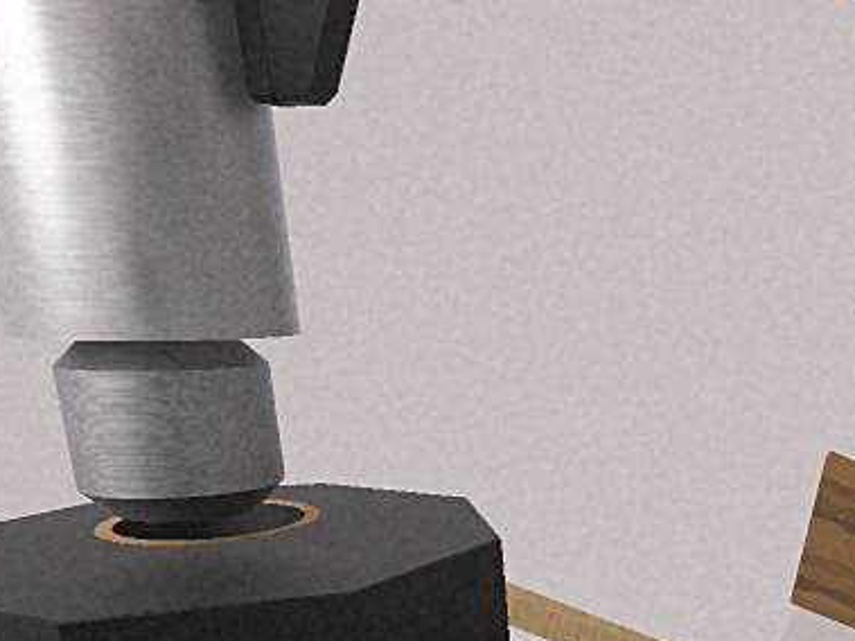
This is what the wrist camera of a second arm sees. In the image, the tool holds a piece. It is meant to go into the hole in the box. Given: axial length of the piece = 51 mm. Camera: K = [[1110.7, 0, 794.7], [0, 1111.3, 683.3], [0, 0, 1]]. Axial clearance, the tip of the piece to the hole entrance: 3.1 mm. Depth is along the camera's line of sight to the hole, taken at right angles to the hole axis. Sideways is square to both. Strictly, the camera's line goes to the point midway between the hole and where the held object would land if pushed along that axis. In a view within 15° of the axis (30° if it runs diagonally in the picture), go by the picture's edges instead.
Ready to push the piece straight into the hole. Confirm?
Not yet. Shift the piece 1.5 mm right and 9.9 mm farther from the camera. Then guide it straight in.
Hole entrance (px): [211, 520]
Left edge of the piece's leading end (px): [115, 514]
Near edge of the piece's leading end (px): [191, 521]
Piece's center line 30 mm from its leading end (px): [120, 109]
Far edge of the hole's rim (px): [207, 503]
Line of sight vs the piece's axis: 80 deg
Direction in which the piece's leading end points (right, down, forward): [-0.01, 0.94, 0.34]
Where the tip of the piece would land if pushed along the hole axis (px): [196, 545]
